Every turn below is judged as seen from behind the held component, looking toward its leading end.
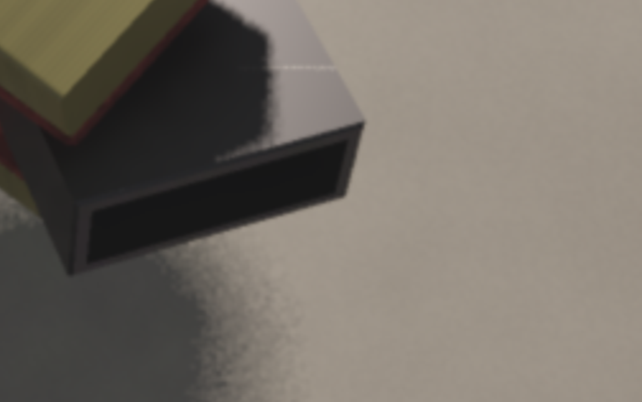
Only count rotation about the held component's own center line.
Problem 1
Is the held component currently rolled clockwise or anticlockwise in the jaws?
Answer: Anticlockwise

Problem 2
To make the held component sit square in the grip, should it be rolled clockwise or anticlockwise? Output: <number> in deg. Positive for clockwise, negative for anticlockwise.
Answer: 13
